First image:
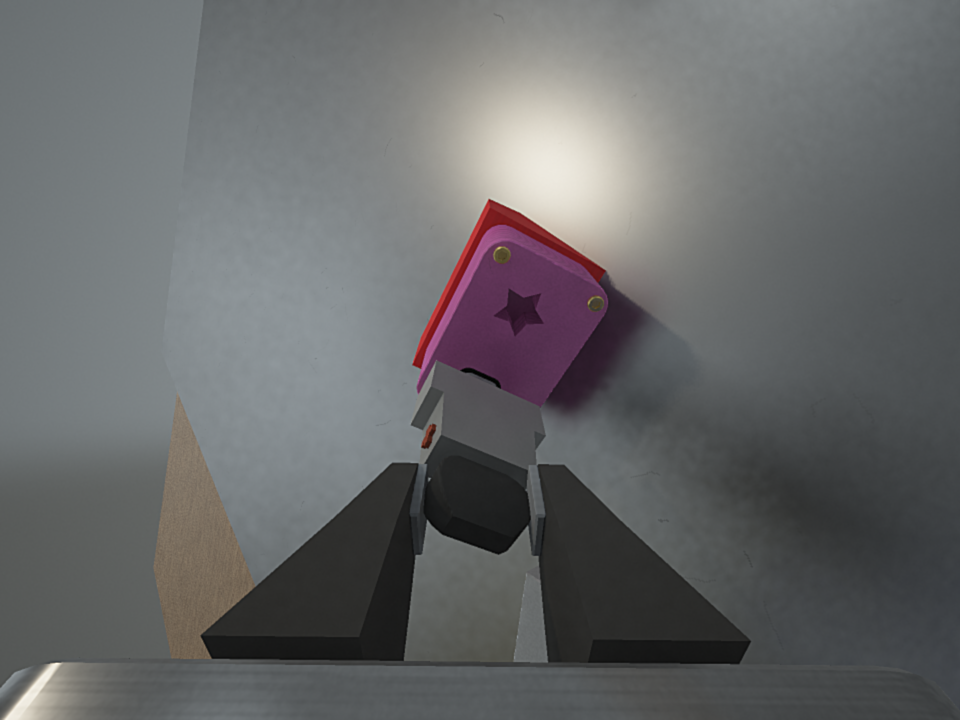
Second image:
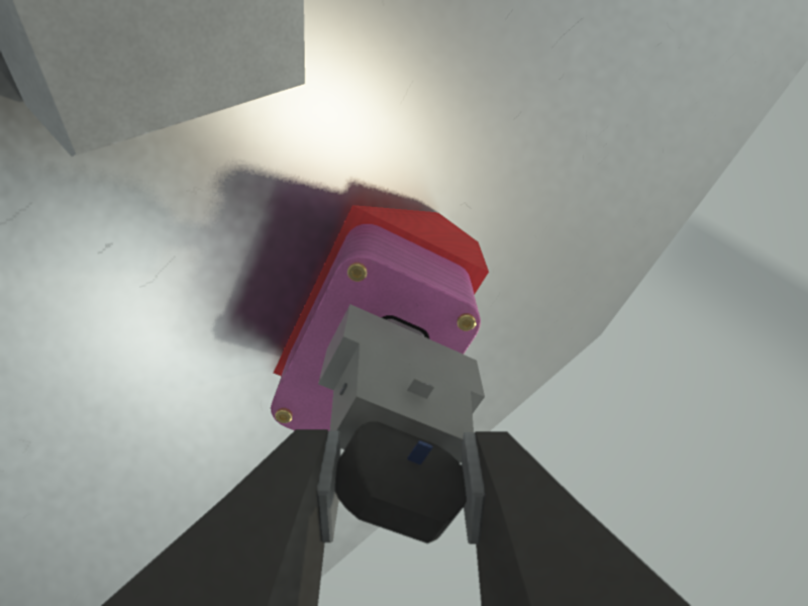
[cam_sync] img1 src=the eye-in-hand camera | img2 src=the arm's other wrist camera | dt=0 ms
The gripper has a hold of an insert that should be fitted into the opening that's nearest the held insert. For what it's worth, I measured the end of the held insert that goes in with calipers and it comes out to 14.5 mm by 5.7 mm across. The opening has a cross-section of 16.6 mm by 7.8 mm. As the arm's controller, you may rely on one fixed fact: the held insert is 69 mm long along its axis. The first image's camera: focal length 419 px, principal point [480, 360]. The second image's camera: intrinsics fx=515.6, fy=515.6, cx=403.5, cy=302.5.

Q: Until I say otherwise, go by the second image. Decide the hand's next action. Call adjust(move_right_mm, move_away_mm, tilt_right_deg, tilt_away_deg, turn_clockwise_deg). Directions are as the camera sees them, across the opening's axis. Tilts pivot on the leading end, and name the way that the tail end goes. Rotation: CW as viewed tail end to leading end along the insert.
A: adjust(0.1, 0.4, 0, 0, 0)
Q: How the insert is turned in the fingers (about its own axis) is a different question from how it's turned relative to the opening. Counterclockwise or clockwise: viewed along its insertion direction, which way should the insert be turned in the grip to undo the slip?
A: It should be turned counterclockwise in the grip.
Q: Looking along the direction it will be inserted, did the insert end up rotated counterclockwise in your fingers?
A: No
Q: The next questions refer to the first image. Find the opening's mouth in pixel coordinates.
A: [478, 382]
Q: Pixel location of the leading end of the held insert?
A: [479, 383]
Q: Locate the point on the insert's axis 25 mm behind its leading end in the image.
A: [478, 422]
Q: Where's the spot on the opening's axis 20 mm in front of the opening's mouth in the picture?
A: [478, 412]
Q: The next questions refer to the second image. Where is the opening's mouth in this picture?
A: [402, 333]
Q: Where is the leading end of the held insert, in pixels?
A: [402, 332]
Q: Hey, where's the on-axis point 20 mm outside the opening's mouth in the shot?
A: [402, 370]
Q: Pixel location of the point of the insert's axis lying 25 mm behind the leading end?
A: [402, 380]
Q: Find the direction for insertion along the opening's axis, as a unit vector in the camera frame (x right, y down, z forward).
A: [0.00, -0.46, 0.89]
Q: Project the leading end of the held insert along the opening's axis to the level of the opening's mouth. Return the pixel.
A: [402, 332]
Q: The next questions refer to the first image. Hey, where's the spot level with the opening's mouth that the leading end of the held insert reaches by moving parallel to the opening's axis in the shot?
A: [479, 383]
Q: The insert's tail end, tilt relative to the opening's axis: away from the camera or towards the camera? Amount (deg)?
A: 0°
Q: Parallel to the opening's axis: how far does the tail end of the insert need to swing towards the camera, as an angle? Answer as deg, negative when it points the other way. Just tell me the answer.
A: 0
